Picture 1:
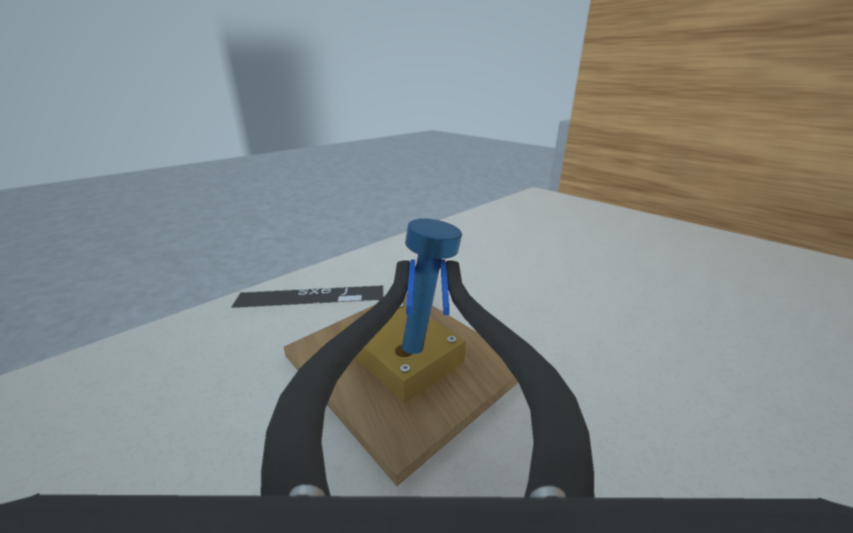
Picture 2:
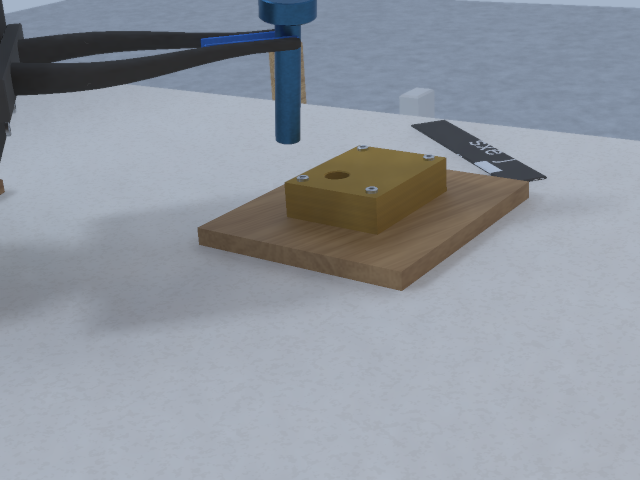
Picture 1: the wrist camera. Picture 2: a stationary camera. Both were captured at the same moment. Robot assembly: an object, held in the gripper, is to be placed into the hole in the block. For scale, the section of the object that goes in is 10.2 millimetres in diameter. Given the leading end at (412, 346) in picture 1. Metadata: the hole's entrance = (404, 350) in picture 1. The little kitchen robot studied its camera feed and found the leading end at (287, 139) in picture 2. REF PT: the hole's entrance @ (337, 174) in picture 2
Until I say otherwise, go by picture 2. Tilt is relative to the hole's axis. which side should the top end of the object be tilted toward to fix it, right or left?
left
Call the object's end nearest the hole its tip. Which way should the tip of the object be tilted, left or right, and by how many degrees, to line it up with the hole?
Right, 4 degrees
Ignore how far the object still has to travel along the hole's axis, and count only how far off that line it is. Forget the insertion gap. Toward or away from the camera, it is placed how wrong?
Too much toward the camera
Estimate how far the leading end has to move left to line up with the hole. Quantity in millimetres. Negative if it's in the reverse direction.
-19.2
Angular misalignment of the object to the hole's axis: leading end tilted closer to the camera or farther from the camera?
Farther
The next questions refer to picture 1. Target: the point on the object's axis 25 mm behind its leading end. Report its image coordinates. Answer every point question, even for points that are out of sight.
(421, 301)
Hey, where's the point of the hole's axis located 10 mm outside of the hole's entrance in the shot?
(404, 335)
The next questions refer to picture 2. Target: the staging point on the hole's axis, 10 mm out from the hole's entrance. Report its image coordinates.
(335, 152)
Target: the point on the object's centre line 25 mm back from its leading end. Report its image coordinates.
(287, 81)
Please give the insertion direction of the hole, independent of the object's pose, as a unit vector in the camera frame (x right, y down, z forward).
[0.06, 0.93, 0.37]
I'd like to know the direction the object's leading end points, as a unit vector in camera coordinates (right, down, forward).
[-0.01, 0.86, 0.51]
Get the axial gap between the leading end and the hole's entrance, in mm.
19.6
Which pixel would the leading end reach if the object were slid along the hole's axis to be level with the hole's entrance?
(291, 185)
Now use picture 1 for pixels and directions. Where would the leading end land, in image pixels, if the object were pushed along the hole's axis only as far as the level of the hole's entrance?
(413, 378)
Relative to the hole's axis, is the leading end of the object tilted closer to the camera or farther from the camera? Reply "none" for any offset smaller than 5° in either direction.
none
